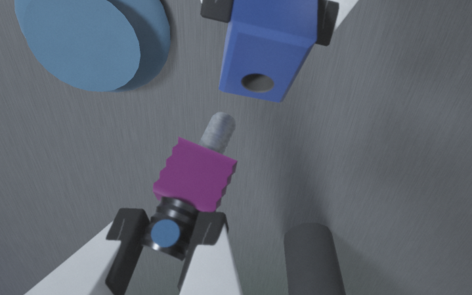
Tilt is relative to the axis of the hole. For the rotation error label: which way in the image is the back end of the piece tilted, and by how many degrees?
Left, 17°
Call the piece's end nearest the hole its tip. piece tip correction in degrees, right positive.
-17
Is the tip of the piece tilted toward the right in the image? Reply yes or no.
yes
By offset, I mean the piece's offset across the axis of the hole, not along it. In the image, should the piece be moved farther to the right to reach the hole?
Yes
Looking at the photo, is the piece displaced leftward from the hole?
Yes
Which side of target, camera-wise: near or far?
Far.
